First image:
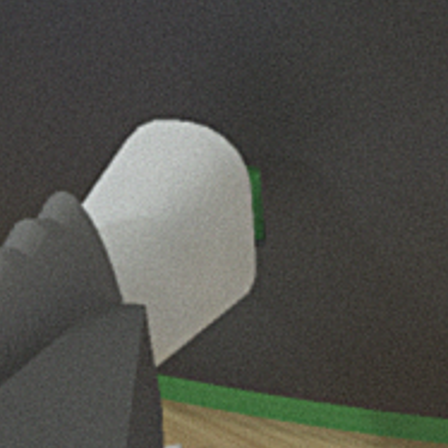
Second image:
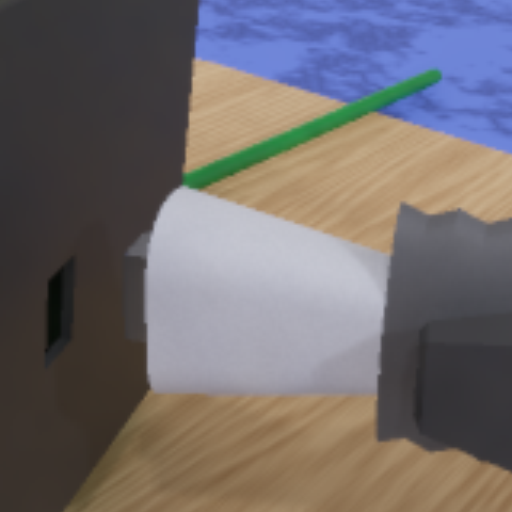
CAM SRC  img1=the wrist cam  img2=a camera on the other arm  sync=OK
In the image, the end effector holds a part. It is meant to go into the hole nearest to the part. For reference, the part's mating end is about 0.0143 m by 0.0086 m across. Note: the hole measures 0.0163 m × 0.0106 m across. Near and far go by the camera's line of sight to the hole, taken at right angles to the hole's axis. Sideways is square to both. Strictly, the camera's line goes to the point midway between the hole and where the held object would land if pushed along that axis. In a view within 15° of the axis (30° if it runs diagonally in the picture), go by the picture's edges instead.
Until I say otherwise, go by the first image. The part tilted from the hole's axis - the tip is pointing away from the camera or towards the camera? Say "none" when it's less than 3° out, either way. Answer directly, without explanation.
Away
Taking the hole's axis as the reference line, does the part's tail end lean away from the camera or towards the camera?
Towards
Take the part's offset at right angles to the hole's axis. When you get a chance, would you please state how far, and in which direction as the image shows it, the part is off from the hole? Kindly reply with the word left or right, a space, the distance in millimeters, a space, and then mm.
left 5 mm
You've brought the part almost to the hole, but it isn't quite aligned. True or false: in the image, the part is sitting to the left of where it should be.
True
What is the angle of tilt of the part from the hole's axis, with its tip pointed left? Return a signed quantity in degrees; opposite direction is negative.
-3
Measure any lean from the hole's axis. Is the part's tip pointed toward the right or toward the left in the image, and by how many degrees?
Toward the right, 3°
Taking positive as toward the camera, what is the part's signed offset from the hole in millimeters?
+6 mm
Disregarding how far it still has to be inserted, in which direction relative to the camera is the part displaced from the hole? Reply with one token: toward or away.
toward
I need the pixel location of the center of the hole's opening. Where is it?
[234, 204]
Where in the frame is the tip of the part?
[203, 200]
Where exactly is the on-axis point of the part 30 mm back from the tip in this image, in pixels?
[118, 292]
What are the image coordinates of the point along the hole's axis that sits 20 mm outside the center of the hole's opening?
[191, 268]
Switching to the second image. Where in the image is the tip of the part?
[133, 284]
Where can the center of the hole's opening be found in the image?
[60, 311]
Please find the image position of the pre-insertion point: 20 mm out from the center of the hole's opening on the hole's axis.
[178, 341]
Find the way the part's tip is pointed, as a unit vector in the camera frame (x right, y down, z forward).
[-0.94, -0.16, 0.31]
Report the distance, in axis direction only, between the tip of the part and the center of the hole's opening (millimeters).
12 mm
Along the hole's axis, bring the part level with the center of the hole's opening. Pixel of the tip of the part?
[62, 267]
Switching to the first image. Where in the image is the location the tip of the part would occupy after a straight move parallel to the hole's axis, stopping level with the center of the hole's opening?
[229, 165]
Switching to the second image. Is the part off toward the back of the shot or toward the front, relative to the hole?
Toward the front
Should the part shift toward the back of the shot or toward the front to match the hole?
Toward the back
